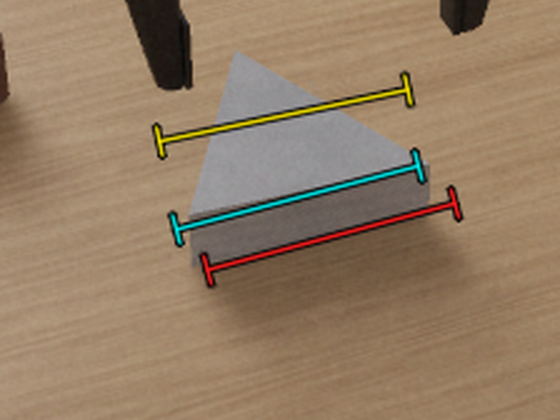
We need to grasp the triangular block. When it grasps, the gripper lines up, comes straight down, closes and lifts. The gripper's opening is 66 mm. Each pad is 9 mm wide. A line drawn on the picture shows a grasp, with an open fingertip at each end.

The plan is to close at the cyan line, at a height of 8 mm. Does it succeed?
Yes.
